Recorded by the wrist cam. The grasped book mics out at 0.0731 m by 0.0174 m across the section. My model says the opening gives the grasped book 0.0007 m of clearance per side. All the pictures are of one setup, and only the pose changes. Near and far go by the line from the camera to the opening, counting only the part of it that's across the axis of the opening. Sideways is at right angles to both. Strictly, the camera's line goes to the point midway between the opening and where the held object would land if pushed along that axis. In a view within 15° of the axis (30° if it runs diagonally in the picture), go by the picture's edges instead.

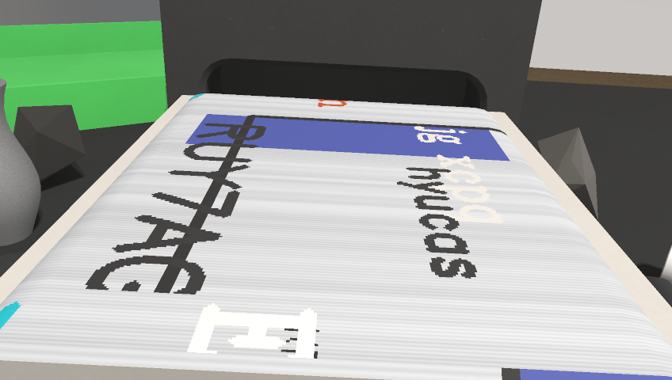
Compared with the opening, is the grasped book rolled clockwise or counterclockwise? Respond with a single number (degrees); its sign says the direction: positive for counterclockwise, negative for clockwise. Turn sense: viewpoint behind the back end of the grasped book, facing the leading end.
0
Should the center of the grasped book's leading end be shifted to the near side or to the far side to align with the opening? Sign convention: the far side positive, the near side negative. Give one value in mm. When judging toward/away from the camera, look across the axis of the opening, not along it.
0
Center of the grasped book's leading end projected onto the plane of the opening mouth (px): (340, 104)
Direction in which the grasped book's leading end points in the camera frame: [0.01, -0.42, 0.91]

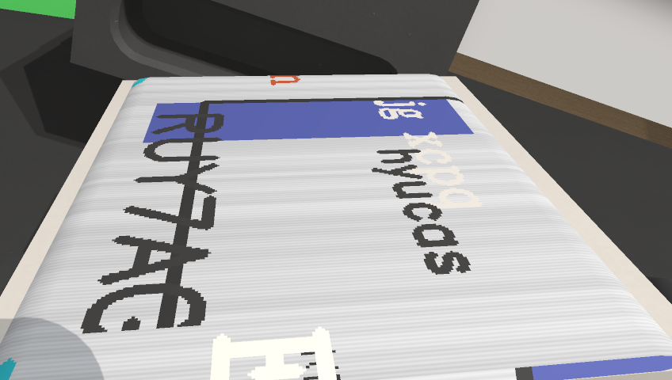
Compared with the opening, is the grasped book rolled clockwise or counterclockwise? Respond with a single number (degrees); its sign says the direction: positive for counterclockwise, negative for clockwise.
17
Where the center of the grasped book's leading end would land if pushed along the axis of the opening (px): (302, 73)
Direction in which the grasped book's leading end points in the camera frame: [-0.13, -0.50, 0.85]

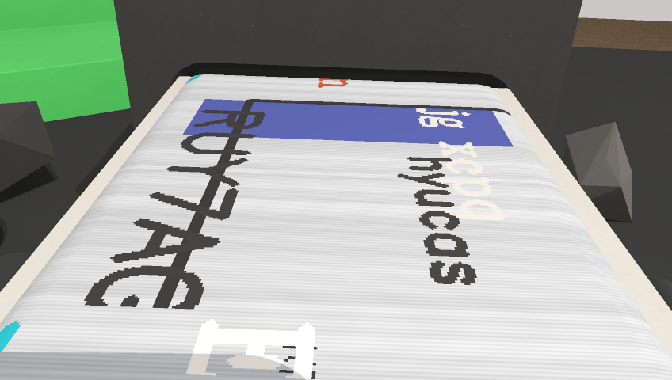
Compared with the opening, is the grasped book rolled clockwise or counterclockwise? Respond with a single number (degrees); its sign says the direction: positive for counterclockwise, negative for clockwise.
0
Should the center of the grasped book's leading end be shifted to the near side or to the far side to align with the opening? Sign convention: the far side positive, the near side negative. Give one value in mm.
0
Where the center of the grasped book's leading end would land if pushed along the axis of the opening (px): (340, 114)
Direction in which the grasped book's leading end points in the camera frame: [0.02, -0.49, 0.87]
